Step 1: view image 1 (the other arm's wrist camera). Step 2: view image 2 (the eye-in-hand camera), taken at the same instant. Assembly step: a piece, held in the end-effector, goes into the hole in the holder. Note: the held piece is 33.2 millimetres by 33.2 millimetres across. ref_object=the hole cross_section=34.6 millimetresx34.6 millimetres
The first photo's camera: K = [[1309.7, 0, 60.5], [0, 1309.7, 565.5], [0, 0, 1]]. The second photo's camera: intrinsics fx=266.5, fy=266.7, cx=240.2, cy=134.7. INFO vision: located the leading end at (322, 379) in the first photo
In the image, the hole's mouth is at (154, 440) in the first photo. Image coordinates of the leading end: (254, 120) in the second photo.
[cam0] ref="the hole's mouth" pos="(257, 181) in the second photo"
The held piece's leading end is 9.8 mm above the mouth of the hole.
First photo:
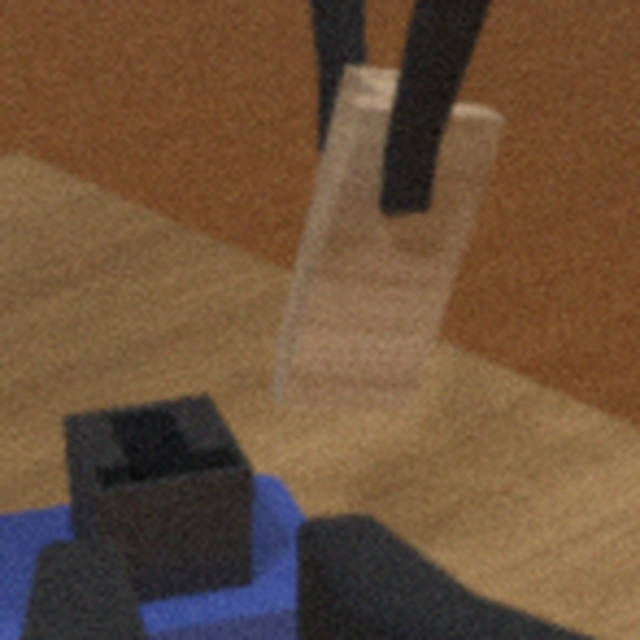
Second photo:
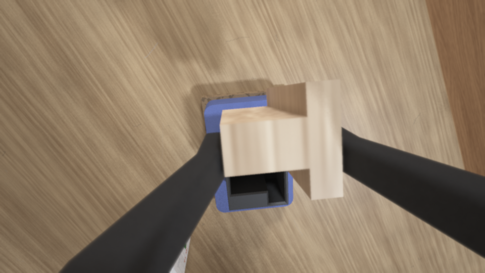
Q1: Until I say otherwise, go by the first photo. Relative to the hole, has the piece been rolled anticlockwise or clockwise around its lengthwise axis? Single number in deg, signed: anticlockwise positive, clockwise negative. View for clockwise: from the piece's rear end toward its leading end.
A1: 0

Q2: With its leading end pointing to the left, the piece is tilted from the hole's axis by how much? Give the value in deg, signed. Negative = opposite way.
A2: +11

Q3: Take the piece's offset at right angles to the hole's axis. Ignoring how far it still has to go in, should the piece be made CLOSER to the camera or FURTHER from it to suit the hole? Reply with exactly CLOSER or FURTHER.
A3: CLOSER

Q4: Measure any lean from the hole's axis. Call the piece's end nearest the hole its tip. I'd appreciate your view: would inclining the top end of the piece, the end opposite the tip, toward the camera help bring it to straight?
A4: Yes

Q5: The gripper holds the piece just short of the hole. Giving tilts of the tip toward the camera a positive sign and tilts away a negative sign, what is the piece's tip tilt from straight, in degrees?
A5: +2°

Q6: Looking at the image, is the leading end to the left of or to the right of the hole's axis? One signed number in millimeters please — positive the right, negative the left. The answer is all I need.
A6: +41.2

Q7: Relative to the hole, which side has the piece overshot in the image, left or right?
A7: Right
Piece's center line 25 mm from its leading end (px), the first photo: (348, 285)
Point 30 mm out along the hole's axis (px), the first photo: (151, 329)
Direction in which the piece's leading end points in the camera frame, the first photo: [-0.14, 0.81, 0.56]
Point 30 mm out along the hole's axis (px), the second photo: (263, 211)
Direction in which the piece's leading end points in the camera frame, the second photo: [-0.06, -0.15, 0.99]
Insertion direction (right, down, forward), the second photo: [-0.05, -0.35, 0.94]
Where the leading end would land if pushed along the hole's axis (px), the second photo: (252, 115)
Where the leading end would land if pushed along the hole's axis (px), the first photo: (320, 414)
